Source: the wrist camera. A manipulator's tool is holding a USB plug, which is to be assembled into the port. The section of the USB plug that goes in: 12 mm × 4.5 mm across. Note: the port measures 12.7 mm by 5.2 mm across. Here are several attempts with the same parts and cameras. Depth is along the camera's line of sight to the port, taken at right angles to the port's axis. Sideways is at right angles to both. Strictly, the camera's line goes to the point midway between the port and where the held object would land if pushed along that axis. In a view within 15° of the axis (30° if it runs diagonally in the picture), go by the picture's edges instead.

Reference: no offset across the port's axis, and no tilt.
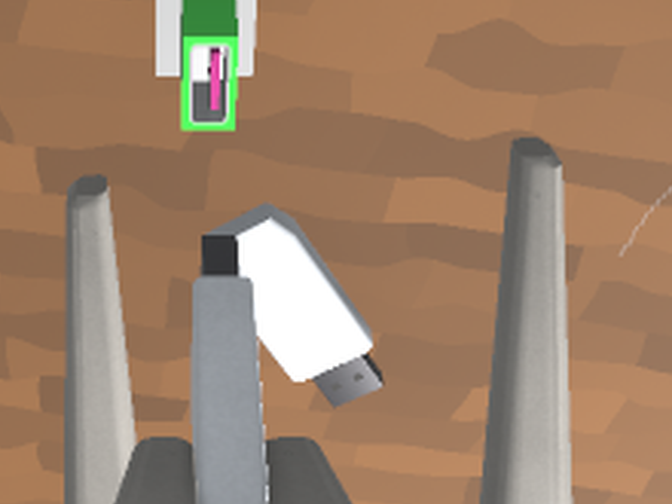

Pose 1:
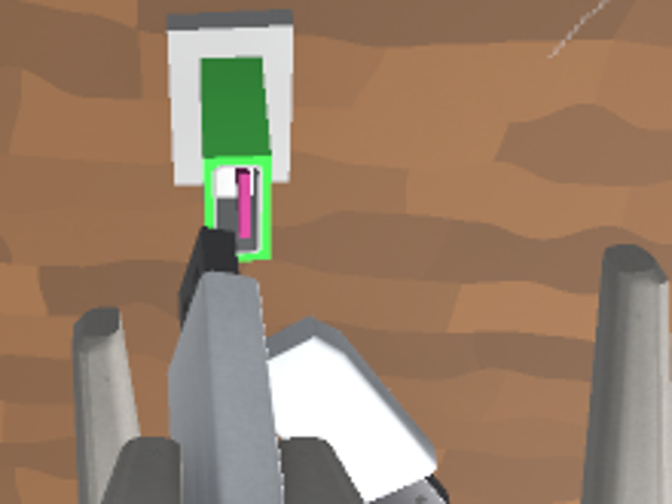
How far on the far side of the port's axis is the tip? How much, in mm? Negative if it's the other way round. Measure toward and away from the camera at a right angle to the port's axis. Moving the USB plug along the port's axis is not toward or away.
6

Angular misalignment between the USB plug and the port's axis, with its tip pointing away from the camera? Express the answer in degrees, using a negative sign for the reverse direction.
-3
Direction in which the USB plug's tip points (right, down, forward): [-0.03, -0.77, 0.64]

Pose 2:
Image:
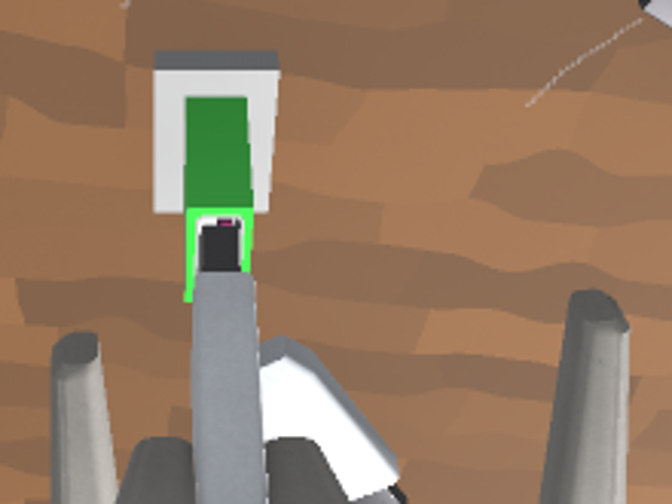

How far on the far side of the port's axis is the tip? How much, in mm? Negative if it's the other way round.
0

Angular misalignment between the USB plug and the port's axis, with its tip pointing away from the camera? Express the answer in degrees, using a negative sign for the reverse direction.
0
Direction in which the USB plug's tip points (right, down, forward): [0.00, -0.78, 0.62]

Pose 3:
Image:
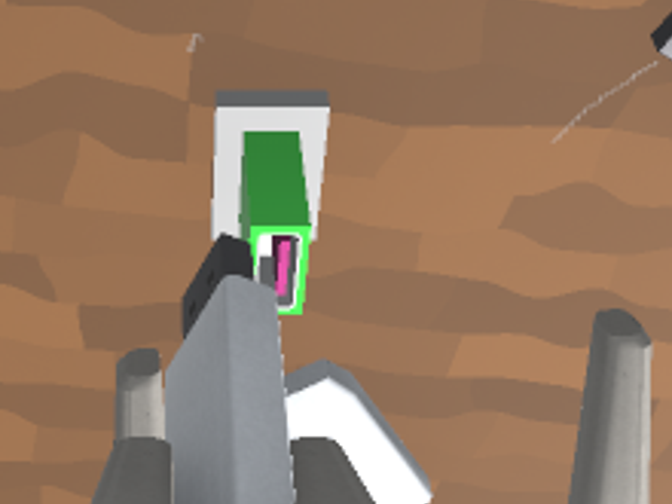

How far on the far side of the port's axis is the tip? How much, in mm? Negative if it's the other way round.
-10

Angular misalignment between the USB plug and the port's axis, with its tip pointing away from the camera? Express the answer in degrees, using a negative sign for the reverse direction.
0
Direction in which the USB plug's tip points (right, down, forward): [0.00, -0.75, 0.67]

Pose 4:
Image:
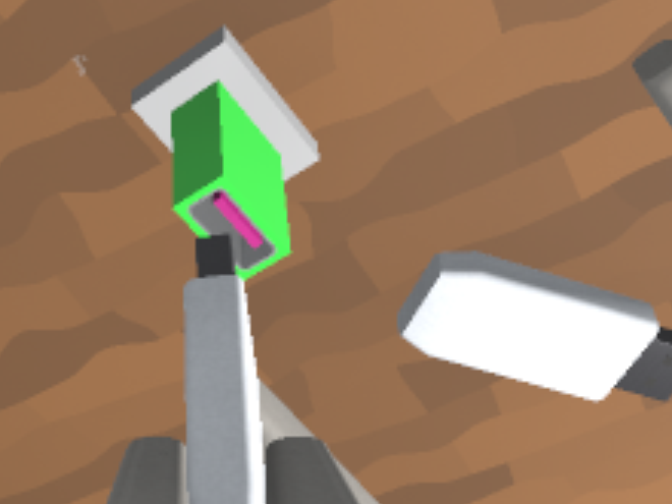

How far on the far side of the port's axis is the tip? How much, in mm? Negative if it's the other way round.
0

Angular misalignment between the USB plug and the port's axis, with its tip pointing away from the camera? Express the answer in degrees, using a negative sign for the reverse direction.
0
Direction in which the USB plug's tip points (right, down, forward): [0.00, -0.74, 0.67]

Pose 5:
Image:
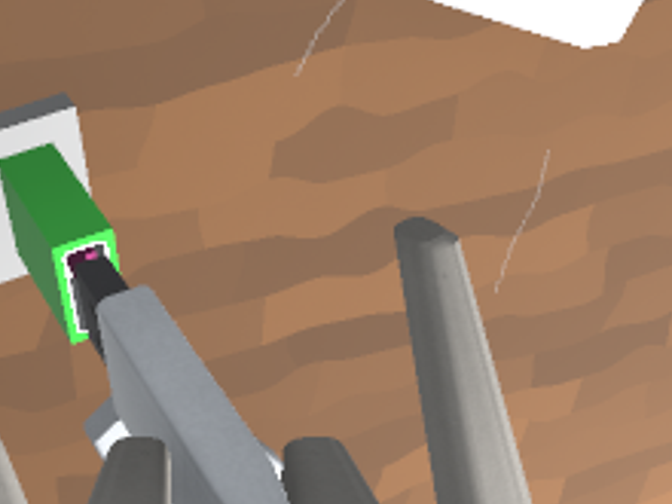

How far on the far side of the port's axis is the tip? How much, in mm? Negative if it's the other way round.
0

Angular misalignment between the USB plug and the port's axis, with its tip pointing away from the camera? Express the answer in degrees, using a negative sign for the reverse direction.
0
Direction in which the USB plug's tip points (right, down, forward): [-0.39, -0.65, 0.66]
